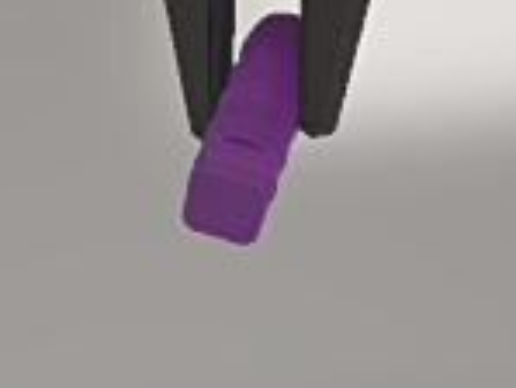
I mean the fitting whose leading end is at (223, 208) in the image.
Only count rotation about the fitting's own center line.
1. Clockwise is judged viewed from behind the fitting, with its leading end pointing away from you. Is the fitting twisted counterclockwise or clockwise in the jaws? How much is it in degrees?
counterclockwise, 26°
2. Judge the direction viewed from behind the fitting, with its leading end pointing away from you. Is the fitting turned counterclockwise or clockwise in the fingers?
counterclockwise
